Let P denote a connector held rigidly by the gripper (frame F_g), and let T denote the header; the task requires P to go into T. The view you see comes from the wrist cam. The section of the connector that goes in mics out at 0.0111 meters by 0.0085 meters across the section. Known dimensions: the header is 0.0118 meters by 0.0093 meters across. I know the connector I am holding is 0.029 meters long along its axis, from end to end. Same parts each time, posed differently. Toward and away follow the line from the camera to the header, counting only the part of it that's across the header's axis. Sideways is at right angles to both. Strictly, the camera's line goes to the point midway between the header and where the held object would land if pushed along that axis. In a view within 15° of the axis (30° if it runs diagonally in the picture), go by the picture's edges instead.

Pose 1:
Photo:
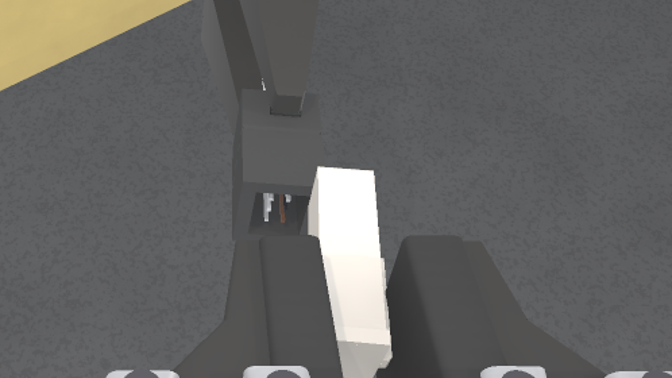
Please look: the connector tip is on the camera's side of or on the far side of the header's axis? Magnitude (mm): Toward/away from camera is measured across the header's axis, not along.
Camera's side, 10.4 mm

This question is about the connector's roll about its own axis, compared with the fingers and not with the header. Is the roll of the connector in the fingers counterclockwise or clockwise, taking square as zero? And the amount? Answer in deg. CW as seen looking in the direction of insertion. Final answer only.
0 deg
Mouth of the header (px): (277, 215)
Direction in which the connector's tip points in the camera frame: [0.09, -0.79, 0.61]

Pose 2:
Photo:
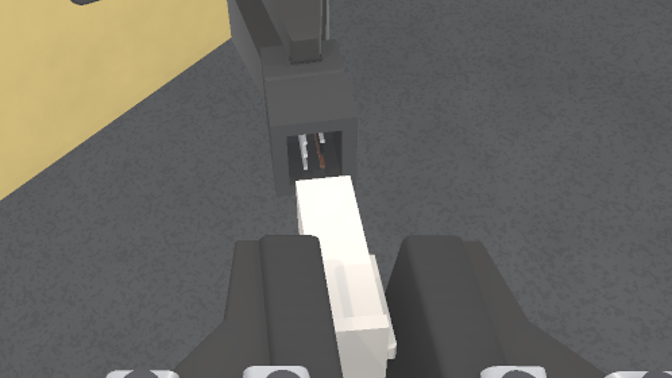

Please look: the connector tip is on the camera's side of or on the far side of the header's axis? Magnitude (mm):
Camera's side, 0.1 mm

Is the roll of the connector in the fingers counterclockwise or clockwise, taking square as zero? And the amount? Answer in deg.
Counterclockwise, 9 deg
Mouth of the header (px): (315, 159)
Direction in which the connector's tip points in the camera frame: [0.00, -0.68, 0.73]

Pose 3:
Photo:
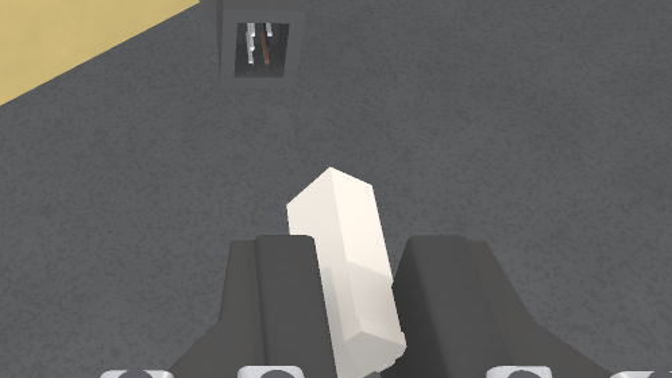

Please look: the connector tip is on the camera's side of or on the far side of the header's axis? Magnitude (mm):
Far side, 10.3 mm

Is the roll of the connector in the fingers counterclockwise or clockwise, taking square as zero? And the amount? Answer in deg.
Clockwise, 31 deg
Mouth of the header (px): (261, 51)
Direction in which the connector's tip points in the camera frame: [0.00, -0.74, 0.67]

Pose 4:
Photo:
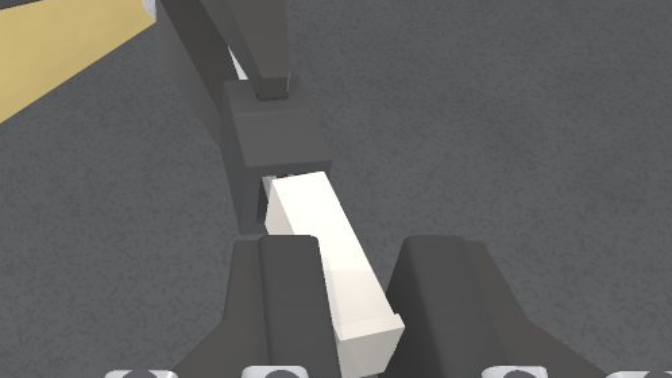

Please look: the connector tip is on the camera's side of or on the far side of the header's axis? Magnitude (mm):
Camera's side, 5.5 mm

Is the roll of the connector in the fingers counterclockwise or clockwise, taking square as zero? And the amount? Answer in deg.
Clockwise, 1 deg
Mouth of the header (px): (284, 199)
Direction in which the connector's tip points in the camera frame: [-0.23, -0.71, 0.66]

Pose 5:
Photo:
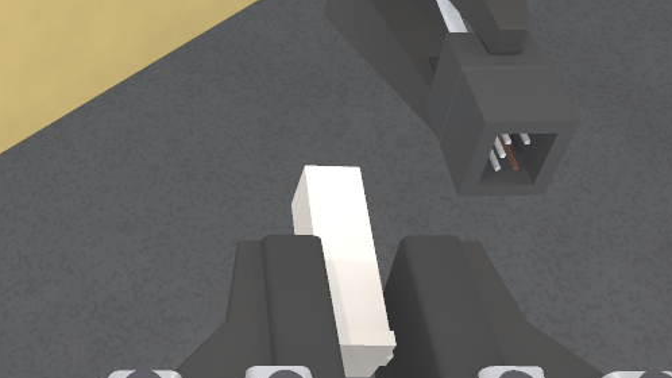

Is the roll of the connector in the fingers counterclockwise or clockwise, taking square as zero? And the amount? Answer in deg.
Clockwise, 3 deg
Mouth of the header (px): (516, 160)
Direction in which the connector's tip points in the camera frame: [-0.01, -0.82, 0.58]
